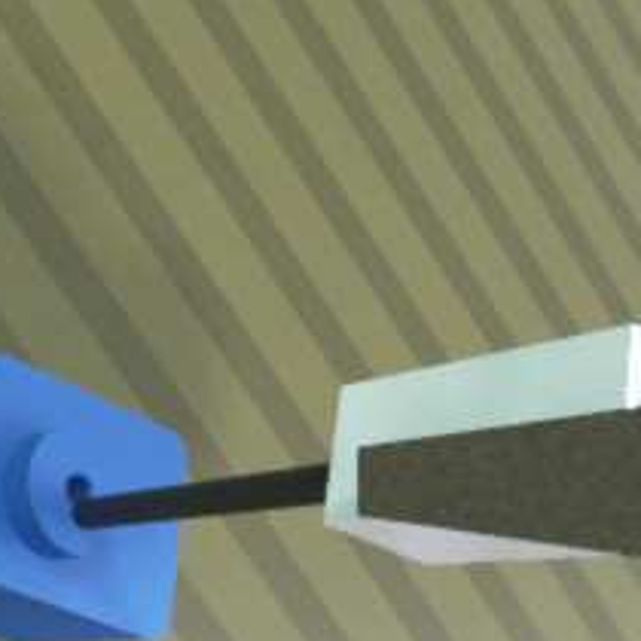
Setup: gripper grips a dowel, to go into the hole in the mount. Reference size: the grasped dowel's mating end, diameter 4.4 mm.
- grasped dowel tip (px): (84, 514)
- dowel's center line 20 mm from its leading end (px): (197, 499)
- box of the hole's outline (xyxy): [67, 474, 92, 506]
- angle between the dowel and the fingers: 12.1 deg
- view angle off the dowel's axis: 40.5 deg
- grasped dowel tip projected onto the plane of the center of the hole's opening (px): (83, 514)
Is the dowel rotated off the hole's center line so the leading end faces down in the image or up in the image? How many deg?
1.6 deg up
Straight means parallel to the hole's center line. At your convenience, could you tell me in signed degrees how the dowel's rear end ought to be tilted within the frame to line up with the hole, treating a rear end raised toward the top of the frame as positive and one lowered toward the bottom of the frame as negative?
+1.6°
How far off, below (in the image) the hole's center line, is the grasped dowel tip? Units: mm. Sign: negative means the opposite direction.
3.3
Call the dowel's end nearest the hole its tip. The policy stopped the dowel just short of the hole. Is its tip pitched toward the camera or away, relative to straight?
Its tip is pitched away from the camera.
